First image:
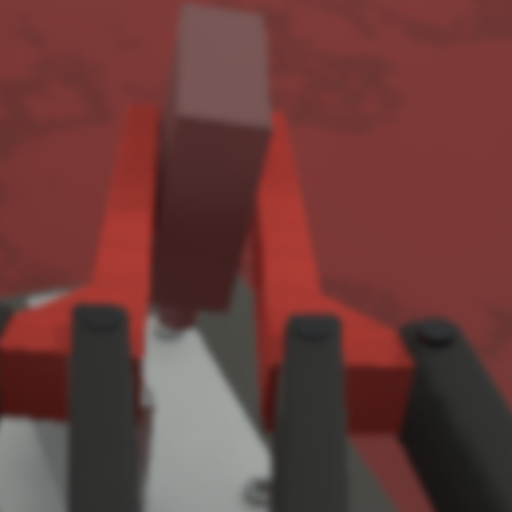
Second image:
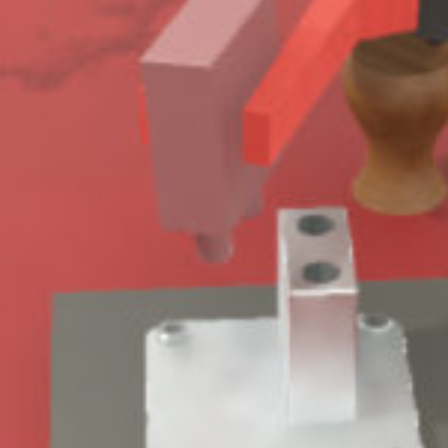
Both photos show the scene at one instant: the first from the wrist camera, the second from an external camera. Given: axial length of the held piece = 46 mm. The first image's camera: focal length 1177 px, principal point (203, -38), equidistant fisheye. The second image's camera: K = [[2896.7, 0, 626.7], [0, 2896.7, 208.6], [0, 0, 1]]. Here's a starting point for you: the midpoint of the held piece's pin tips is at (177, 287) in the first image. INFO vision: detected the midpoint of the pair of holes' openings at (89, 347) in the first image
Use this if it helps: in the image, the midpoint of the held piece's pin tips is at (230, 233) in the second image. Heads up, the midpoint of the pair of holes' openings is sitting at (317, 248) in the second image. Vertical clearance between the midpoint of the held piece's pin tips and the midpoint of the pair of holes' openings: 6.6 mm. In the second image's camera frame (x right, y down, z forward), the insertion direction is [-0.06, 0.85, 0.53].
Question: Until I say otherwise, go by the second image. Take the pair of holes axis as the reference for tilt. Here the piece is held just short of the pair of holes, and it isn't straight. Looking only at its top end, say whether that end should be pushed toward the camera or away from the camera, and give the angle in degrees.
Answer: Toward the camera, 2°
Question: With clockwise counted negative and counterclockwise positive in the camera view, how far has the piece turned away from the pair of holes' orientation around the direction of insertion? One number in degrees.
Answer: -22°
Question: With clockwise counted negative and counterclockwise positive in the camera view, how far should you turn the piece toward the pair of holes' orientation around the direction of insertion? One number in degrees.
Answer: +22°
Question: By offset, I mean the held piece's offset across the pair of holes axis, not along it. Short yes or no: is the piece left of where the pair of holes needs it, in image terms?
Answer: Yes
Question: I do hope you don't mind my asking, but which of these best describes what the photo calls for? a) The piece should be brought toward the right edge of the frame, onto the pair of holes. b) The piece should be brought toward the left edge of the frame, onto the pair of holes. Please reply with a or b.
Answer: a
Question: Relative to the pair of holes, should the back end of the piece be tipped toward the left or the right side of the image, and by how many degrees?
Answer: Toward the right side, 5 degrees
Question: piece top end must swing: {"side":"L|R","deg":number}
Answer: {"side":"R","deg":5}
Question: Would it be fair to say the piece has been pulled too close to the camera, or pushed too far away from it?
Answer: pulled
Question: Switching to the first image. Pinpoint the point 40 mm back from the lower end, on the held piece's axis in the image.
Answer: (217, 92)
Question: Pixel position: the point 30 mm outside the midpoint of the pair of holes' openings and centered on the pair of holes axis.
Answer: (94, 207)
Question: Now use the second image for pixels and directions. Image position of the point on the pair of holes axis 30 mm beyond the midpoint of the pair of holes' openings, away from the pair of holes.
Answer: (318, 115)
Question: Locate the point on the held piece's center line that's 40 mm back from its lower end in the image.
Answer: (211, 48)
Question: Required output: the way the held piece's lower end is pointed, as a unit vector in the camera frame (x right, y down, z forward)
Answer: [0.02, 0.86, 0.51]
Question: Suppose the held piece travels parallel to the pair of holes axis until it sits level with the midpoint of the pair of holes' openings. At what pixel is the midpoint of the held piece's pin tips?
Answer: (231, 262)
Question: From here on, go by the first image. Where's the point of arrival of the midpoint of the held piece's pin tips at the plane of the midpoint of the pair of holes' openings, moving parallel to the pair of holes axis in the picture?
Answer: (174, 315)
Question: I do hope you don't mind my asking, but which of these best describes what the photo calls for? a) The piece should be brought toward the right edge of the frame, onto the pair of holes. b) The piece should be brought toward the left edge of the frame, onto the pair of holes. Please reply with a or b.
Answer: b
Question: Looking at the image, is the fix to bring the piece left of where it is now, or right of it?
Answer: The fix is to bring it left.
